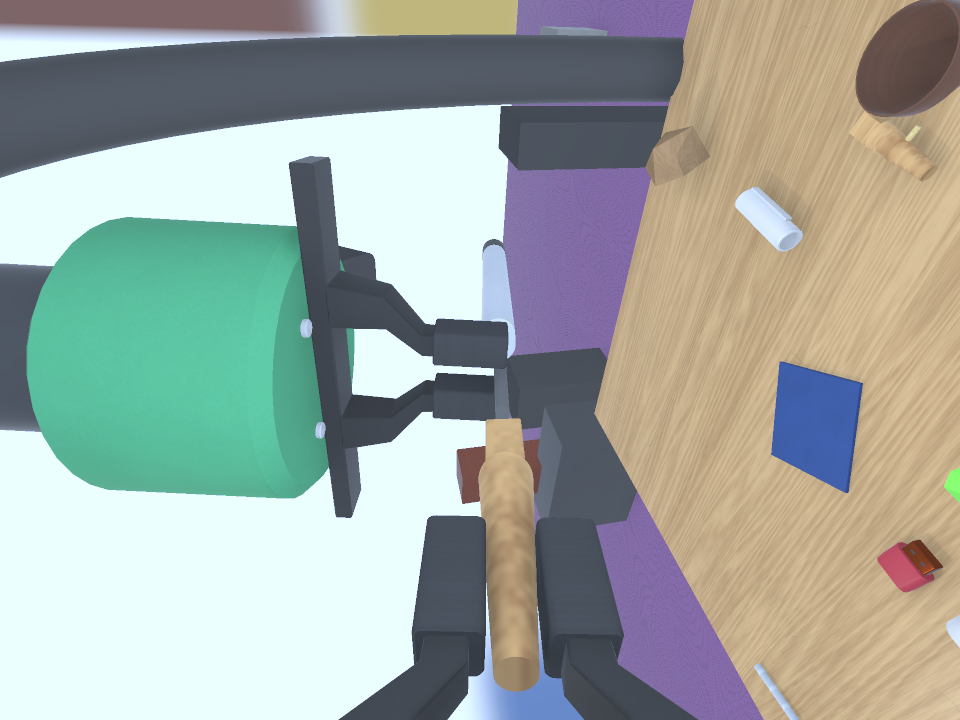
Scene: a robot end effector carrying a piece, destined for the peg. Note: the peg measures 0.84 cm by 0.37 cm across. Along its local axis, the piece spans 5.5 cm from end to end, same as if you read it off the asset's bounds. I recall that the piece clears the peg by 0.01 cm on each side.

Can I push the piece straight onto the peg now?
Yes. It's lined up and straight, so slide it straight on.
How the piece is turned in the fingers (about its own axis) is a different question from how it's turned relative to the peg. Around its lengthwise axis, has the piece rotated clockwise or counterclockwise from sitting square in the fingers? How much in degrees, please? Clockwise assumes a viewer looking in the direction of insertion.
4° counterclockwise
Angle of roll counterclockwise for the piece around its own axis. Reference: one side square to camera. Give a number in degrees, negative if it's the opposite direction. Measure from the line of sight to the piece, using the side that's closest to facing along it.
-1
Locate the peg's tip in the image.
(502, 418)
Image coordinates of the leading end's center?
(503, 439)
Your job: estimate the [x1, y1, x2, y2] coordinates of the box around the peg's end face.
[495, 405, 509, 431]
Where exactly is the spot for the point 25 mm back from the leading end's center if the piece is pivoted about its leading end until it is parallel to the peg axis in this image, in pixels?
(507, 517)
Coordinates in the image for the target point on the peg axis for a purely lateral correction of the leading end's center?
(503, 439)
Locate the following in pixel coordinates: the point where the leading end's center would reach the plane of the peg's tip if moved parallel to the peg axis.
(502, 418)
